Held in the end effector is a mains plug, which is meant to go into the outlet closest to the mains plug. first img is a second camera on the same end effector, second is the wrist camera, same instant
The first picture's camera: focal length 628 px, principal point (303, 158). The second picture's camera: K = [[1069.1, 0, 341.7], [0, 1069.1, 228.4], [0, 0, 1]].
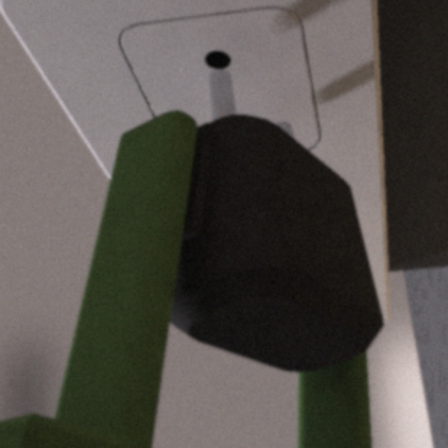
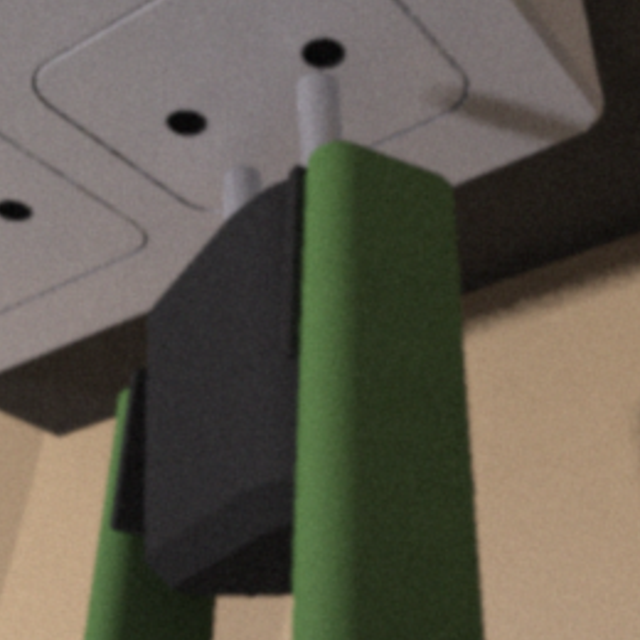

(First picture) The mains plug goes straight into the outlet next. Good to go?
Not yet. Swing the mains plug's tail end 7° left, pivoting on its tip. Twist it 27° clockwise, as seen from its tail end. Shift the mains plug 4.3 mm left and 1.1 mm farther from the camera. Then guide it straight in.
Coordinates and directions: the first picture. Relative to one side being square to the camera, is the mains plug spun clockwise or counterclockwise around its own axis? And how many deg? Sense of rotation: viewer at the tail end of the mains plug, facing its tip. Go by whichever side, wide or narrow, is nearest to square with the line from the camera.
counterclockwise, 32°
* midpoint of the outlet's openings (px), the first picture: (229, 95)
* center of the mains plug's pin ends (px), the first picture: (252, 103)
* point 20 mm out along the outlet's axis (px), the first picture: (225, 181)
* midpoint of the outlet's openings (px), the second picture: (252, 89)
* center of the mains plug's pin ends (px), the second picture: (277, 129)
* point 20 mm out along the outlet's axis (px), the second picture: (246, 241)
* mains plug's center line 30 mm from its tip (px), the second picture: (291, 386)
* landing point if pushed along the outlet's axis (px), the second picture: (278, 111)
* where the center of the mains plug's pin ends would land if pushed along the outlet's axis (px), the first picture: (252, 92)
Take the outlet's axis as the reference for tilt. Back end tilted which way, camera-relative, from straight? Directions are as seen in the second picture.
Away from the camera.
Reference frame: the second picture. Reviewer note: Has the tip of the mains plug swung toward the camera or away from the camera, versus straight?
The tip has swung 6° toward the camera.
